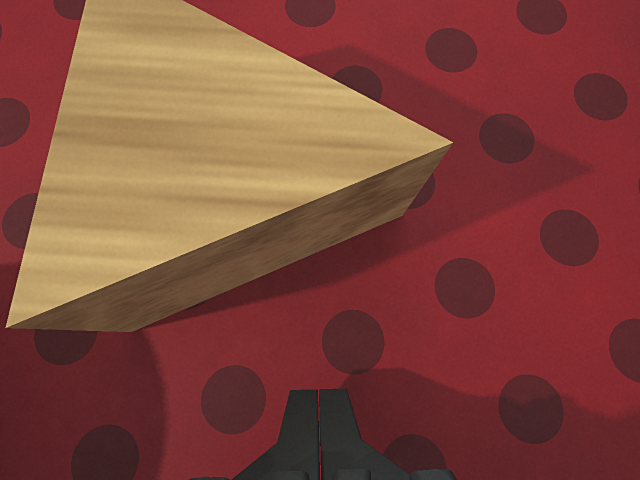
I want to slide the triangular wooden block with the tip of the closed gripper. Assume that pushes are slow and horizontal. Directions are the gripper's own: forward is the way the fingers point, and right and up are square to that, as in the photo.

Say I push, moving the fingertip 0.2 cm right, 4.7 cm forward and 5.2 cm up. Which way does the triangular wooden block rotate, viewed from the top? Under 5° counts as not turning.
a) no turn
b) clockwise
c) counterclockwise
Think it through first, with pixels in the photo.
The push goes from [318, 406] to [318, 134].
In the photo, it goes mostly up.
The center of mass is at [217, 175]. Projected to the push's height, it's at [229, 194].
The push's line passes right of the center of mass.
Pushing up, right of the center of mass, turns it counterclockwise.
Answer: c

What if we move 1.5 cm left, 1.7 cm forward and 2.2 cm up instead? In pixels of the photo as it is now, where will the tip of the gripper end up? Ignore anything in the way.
[254, 286]

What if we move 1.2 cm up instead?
[317, 367]
